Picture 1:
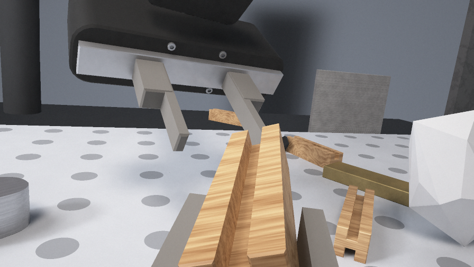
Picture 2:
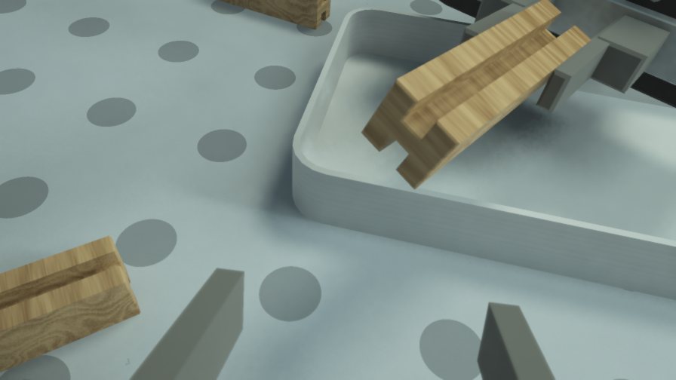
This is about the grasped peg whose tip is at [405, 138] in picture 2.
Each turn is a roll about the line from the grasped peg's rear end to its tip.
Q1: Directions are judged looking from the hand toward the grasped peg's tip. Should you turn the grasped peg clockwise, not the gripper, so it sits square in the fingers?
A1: Yes

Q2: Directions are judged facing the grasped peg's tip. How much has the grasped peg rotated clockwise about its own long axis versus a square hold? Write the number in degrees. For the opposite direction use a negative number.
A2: 19
